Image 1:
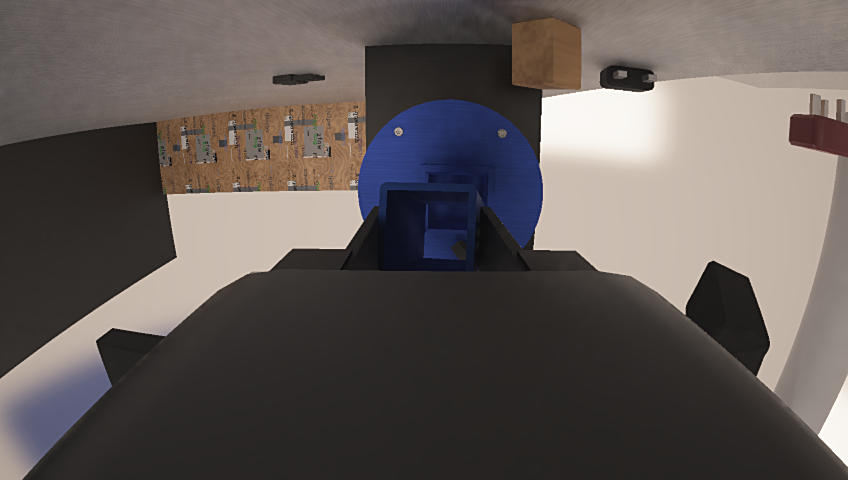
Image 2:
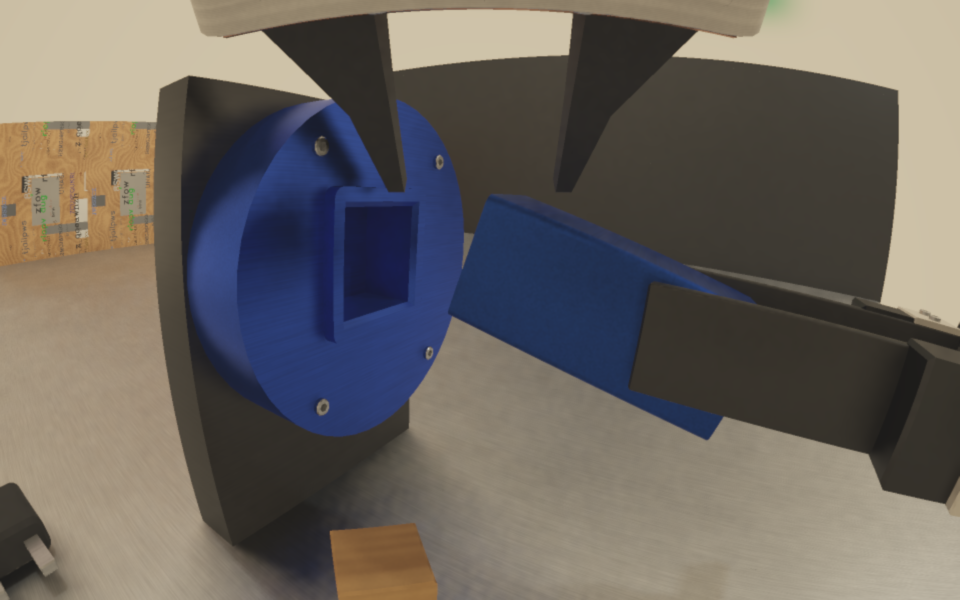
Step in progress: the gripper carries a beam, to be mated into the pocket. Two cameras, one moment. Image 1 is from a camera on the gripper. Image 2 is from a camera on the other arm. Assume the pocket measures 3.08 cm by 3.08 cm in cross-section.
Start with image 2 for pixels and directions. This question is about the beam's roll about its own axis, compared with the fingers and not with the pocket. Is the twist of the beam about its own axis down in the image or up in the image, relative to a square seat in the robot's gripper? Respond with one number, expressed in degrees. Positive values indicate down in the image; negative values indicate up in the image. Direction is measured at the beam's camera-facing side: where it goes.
-2
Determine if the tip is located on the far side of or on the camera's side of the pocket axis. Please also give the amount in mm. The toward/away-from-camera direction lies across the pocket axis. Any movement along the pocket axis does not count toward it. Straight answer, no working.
Camera's side, 0.5 mm
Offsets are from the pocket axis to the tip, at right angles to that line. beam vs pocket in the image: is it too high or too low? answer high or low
high
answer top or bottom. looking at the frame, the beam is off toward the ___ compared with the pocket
top
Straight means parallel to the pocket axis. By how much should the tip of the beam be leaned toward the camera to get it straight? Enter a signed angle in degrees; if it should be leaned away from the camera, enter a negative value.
-7°
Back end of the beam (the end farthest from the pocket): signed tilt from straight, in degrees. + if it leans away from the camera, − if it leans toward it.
7°
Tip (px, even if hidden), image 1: (451, 232)
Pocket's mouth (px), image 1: (456, 203)
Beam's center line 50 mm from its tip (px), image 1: (433, 232)
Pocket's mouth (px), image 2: (383, 260)
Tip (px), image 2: (490, 250)
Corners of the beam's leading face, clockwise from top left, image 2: (488, 193), (527, 195), (491, 292), (445, 316)
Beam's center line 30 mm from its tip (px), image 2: (600, 300)
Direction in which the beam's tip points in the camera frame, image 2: [-0.87, -0.42, 0.27]
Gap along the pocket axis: 33.1 mm
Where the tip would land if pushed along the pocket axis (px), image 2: (385, 237)
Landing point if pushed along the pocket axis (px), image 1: (454, 215)
